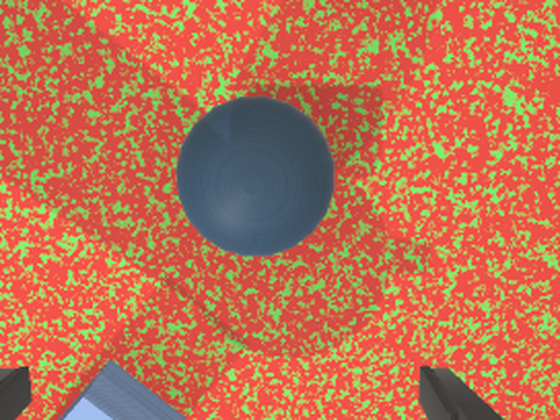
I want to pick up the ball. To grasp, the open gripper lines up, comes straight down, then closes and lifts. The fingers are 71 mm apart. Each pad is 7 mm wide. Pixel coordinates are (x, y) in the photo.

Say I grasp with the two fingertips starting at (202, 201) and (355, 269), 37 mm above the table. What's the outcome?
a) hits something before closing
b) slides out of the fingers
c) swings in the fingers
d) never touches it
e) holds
a
